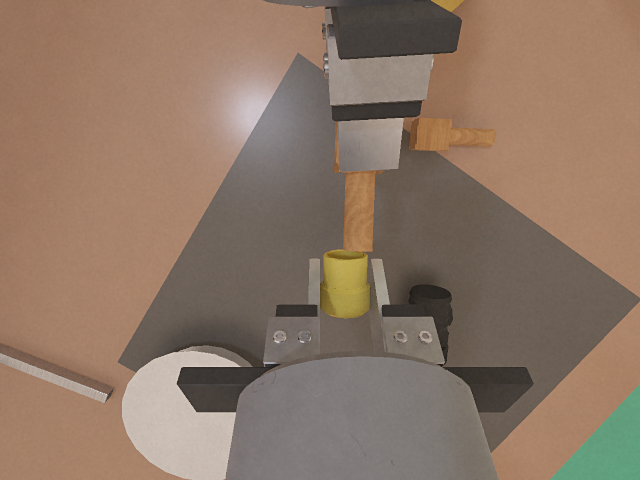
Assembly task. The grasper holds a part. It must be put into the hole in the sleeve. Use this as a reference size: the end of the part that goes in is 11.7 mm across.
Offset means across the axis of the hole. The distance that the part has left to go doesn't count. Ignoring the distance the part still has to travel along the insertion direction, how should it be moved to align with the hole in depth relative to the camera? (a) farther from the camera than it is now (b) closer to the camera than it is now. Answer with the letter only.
a
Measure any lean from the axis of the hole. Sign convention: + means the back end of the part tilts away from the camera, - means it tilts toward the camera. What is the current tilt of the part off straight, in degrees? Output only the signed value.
+11
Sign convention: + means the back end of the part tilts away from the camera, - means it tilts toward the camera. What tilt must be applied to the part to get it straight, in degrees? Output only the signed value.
-11
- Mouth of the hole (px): (345, 254)
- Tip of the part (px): (357, 250)
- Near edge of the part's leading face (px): (357, 251)
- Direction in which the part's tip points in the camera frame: [-0.03, 1.00, 0.03]
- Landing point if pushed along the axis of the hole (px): (357, 256)
